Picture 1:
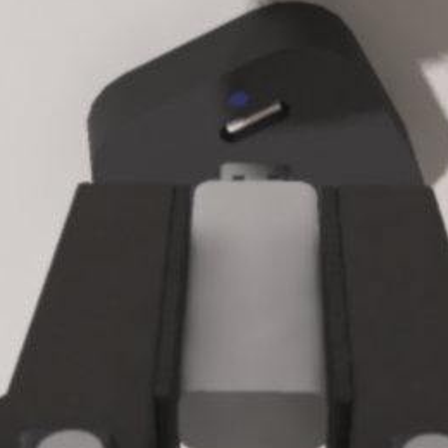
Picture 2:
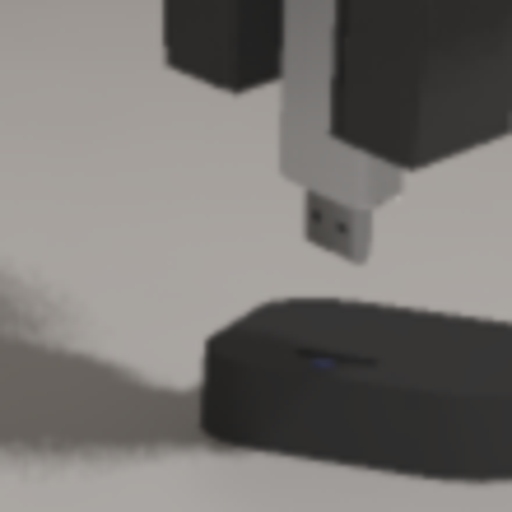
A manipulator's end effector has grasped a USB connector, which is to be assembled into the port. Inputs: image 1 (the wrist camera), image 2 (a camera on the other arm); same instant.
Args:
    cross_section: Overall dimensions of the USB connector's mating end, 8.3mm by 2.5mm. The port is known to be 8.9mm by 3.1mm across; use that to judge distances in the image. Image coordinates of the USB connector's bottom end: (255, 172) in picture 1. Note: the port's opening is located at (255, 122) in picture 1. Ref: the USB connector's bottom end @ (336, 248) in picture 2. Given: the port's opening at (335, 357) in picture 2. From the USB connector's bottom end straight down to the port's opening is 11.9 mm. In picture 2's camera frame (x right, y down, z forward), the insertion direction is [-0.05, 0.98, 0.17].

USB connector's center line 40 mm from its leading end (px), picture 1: (253, 411)
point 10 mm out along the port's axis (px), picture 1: (267, 180)
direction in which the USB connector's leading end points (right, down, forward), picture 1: [0.00, -0.54, 0.84]
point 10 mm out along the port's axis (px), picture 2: (343, 261)
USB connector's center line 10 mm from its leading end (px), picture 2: (340, 157)
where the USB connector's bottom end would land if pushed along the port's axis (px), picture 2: (327, 364)
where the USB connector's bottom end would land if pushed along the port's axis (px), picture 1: (241, 103)
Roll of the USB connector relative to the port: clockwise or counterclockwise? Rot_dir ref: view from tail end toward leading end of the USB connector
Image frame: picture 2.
clockwise
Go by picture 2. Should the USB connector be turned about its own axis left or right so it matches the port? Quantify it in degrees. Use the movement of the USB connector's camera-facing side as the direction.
right, 27.7°
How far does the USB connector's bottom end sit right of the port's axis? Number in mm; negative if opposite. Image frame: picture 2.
-0.8
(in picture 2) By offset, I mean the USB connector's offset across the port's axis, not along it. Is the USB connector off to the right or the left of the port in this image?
The left
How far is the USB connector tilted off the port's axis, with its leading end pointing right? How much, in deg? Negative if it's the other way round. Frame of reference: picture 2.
+1.5
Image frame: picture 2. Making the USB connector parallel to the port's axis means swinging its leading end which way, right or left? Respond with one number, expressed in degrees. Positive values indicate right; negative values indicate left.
-1.5
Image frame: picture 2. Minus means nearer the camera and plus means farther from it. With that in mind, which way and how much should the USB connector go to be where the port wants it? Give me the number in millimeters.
+3.3 mm
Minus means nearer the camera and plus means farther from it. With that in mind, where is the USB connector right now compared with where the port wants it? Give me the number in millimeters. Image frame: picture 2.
-3.3 mm
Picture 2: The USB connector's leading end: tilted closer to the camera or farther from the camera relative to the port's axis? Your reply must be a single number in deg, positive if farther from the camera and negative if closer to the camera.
+14.3
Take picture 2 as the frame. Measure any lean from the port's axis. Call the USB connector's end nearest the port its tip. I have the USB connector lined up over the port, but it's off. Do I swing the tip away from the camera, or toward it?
Toward the camera.
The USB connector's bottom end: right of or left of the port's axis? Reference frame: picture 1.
left
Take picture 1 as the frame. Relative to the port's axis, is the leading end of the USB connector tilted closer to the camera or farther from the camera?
farther
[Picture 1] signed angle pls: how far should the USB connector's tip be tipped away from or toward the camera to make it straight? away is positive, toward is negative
-13.0°
